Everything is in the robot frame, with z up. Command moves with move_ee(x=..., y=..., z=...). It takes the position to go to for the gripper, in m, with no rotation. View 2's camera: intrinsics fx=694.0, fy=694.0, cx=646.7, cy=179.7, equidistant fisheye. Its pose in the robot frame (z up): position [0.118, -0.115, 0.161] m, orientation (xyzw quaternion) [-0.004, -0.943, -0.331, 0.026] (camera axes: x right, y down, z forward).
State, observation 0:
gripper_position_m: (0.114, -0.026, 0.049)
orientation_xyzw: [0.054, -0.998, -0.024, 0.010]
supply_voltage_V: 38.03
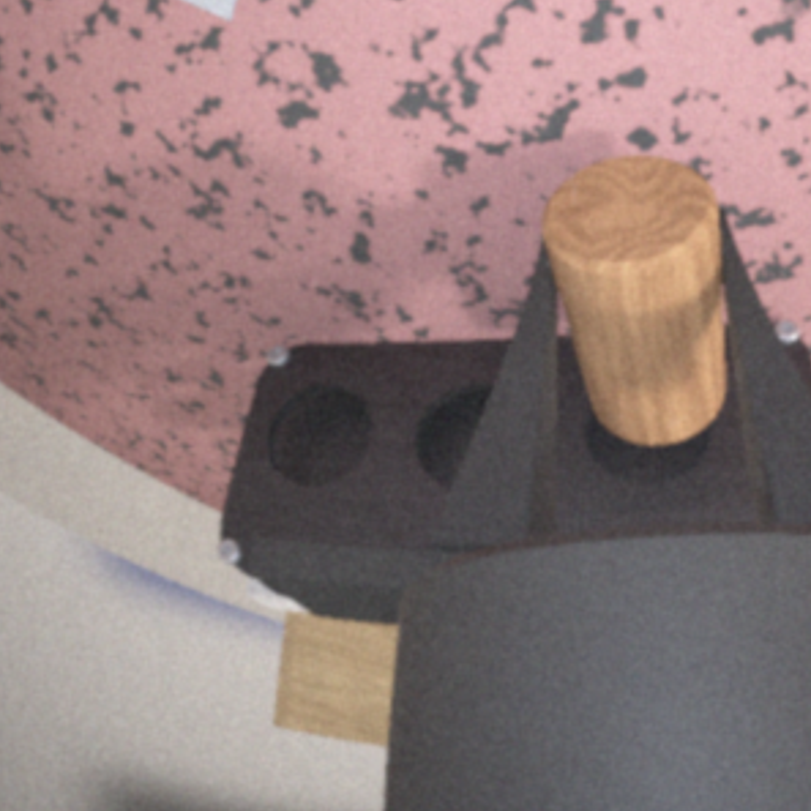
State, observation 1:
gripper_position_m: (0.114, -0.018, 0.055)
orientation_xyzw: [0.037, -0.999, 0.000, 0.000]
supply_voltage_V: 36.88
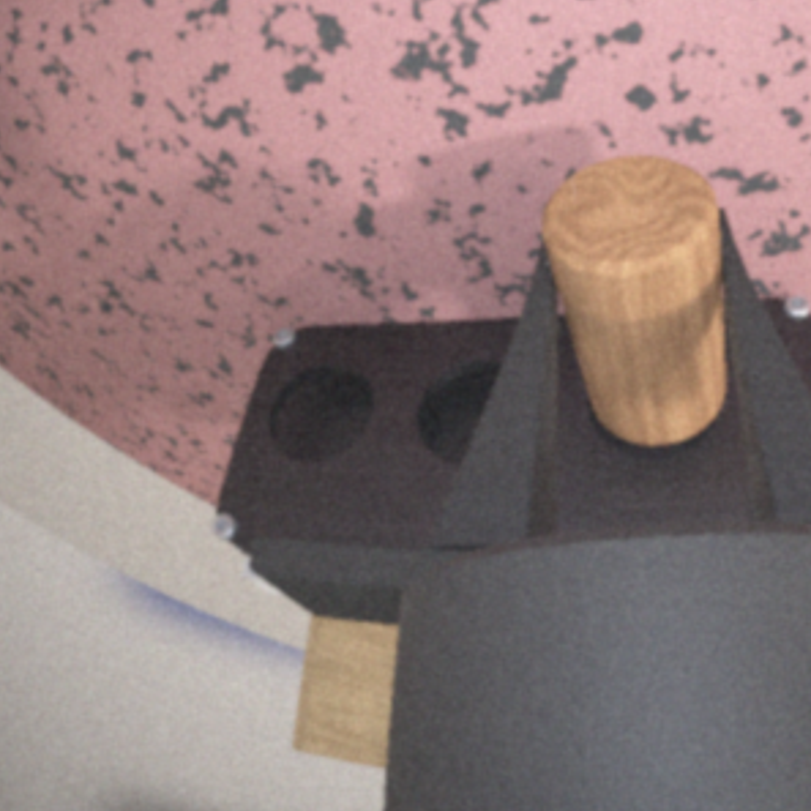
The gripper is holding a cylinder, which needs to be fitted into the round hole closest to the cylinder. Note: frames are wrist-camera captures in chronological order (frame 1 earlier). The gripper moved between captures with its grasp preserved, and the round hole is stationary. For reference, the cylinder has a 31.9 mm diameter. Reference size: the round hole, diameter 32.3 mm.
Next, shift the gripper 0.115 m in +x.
move_ee(x=0.229, y=-0.018, z=0.055)

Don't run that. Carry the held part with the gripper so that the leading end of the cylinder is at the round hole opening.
move_ee(x=0.115, y=-0.012, z=0.054)

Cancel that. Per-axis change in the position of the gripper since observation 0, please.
(0.000, 0.008, 0.006)

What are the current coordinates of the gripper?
(0.114, -0.018, 0.055)
